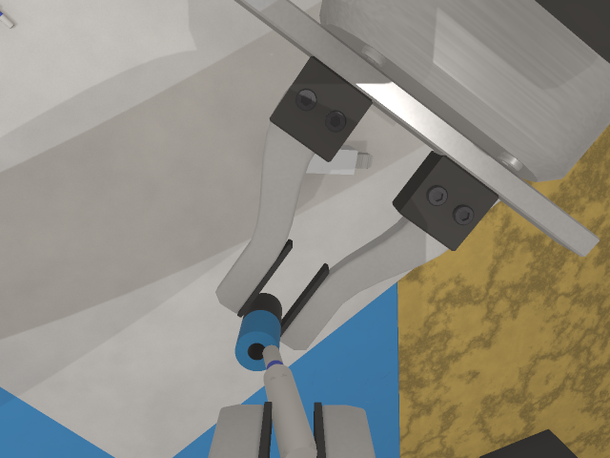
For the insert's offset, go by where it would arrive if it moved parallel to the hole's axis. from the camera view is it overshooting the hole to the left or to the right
to the right
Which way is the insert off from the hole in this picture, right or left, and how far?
Right, 3.1 mm
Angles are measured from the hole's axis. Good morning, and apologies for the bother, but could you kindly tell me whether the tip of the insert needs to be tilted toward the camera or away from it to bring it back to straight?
Toward
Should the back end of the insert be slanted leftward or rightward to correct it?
It should be slanted leftward.
